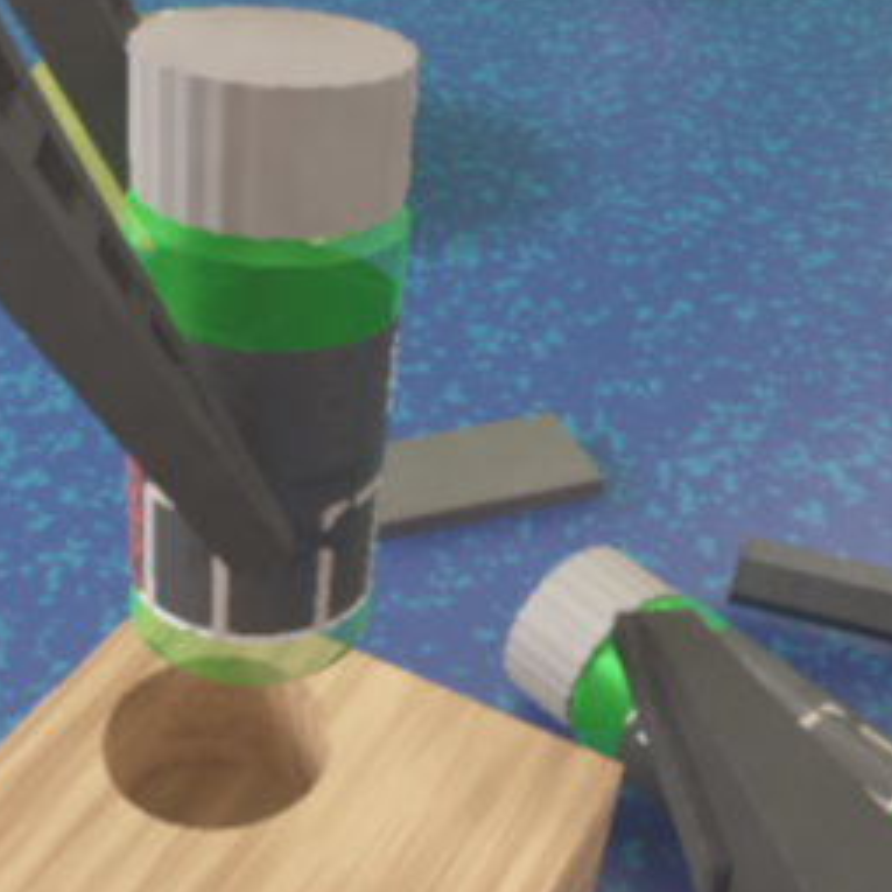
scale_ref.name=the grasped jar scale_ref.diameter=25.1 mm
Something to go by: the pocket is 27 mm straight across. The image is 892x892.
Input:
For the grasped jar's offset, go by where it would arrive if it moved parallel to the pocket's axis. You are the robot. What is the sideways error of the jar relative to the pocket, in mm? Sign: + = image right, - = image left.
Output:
+4.0 mm
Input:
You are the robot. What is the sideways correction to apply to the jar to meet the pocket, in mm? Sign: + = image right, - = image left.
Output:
-4.0 mm
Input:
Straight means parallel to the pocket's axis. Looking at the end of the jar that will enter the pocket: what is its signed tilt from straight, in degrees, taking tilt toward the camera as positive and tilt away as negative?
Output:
6°
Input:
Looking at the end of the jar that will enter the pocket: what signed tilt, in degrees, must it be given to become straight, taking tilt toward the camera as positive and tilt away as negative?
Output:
-6°
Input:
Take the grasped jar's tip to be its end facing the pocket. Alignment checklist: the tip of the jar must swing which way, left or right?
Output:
right
